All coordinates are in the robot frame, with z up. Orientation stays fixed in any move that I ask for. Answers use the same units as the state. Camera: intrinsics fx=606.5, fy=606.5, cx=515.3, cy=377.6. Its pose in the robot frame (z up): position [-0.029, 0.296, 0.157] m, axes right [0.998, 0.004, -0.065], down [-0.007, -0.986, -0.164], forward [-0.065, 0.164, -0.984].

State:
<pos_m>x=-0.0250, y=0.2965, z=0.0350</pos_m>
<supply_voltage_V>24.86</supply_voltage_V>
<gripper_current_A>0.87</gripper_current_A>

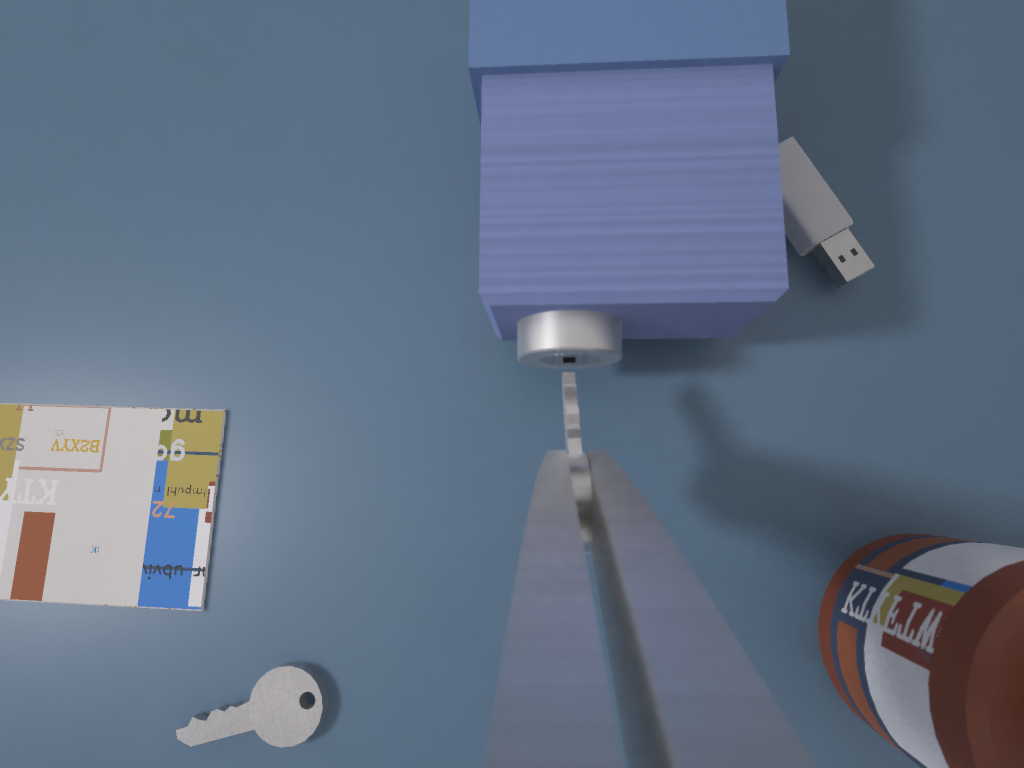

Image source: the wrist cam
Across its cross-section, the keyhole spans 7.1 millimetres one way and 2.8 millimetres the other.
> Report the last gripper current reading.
0.87 A

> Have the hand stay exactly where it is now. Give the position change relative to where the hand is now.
x=0.0000, y=0.0000, z=0.0000
